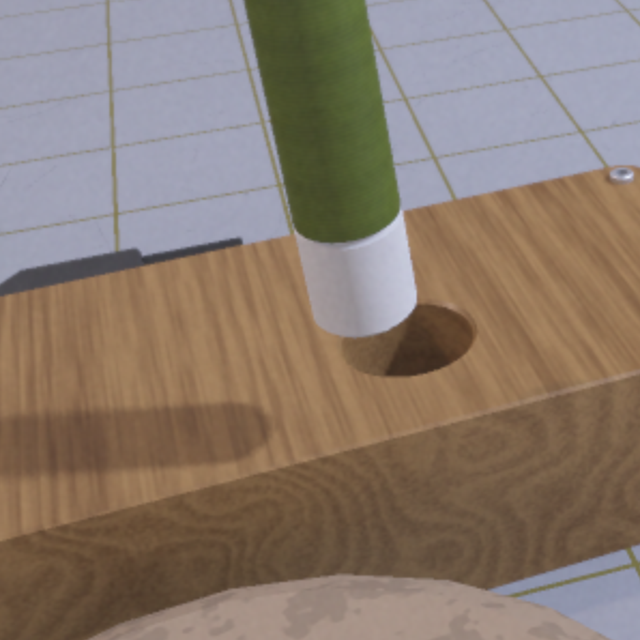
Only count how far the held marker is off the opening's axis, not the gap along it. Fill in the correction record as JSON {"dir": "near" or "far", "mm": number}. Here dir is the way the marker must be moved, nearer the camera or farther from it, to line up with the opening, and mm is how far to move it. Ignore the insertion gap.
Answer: {"dir": "far", "mm": 20.4}
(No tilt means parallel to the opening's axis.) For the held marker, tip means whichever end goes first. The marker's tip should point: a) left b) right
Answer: a
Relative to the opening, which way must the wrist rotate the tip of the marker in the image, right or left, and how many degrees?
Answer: Left, 3 degrees
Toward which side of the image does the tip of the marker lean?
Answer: Right
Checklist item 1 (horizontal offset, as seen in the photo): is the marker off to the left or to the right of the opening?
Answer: Left
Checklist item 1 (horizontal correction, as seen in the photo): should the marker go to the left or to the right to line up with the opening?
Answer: Right
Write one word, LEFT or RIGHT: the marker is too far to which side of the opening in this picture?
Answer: LEFT
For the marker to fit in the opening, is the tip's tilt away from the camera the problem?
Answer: Yes
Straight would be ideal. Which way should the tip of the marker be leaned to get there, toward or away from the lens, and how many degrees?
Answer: Toward the lens, 4°
